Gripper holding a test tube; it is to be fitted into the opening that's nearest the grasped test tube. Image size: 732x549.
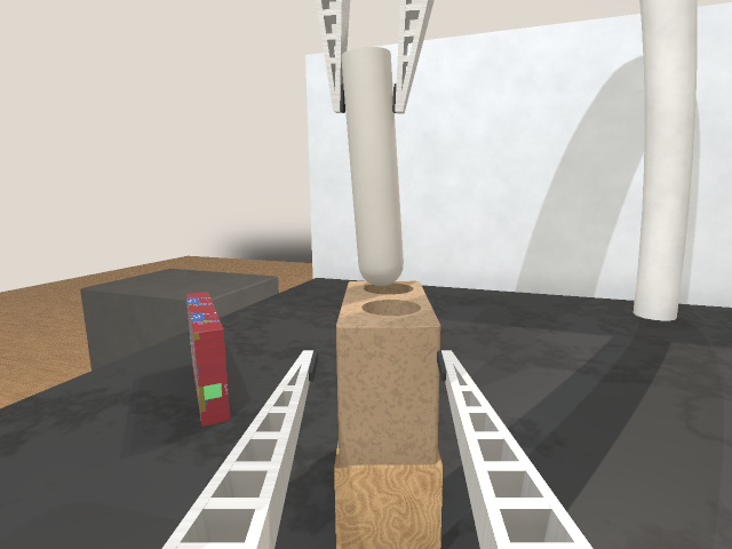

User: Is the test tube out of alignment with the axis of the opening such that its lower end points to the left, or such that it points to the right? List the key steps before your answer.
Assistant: Lower end at [382, 285]
50 mm back along its center line: [376, 200]
If it were straight, that would be at [382, 200]
The difference has a component of 5.9 px to the left
At about 1.74 px/mm, that's 5.9 / 1.74 = 3.4 mm
Its tail end leans asin(3.4 / 50) = 4° that way, so its lower end points to the right
Answer: right
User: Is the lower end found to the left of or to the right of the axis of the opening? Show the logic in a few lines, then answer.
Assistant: Lower end at [382, 285], opening at [388, 288]
Gap along the axis ≈ 1.2 mm
Pushed straight in, it lands at [382, 287]
Its miss has a component of 6.1 px to the left
Scale that way ≈ 1.68 px/mm
Offset = 6.1 / 1.68 = 3.6 mm
Answer: left
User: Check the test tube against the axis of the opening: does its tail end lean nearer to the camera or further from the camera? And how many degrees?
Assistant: 1° nearer
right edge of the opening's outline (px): [413, 288]
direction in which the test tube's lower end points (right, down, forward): [0.07, 0.98, 0.20]
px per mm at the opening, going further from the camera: 0.4
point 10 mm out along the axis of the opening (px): [388, 271]
